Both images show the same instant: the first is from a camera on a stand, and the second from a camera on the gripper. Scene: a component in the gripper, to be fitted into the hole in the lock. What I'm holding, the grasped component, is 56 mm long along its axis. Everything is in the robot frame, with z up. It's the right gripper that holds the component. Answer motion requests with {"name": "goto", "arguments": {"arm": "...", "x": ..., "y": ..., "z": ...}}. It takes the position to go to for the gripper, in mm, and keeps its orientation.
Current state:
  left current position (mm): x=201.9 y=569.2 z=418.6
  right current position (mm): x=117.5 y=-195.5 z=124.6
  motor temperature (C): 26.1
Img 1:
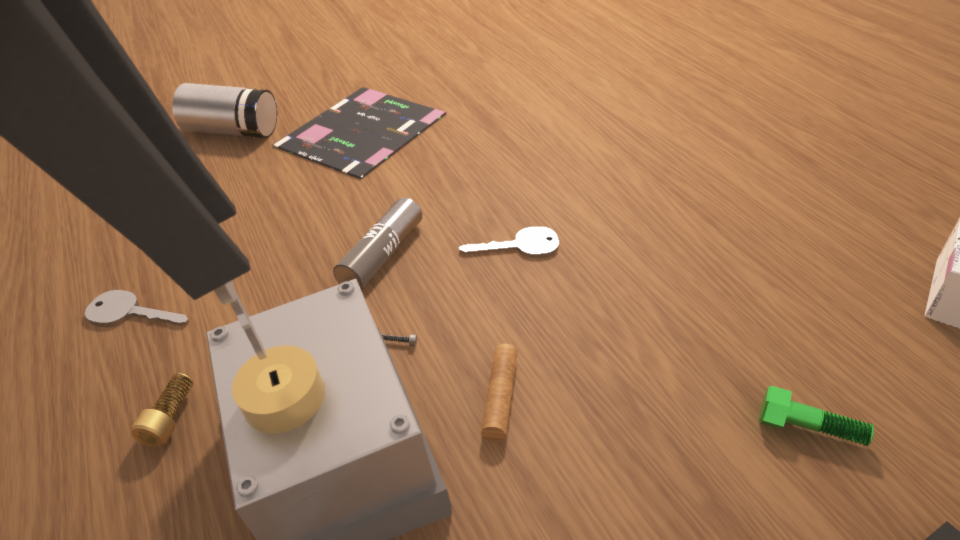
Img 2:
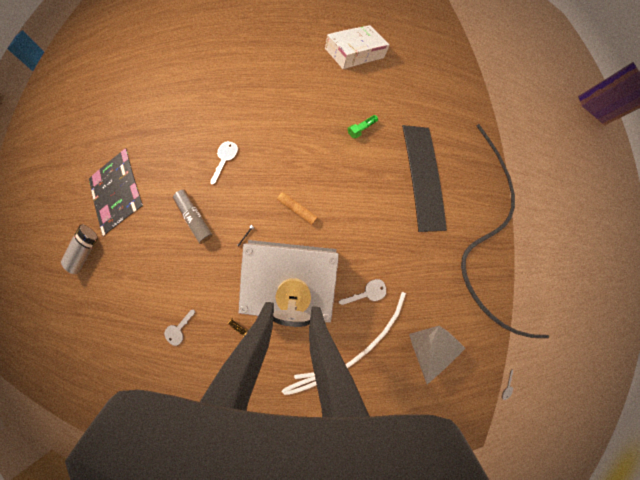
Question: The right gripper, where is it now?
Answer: x=117.5 y=-195.5 z=124.6
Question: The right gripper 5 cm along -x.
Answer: {"name": "goto", "arguments": {"arm": "right", "x": 67.5, "y": -195.5, "z": 124.6}}
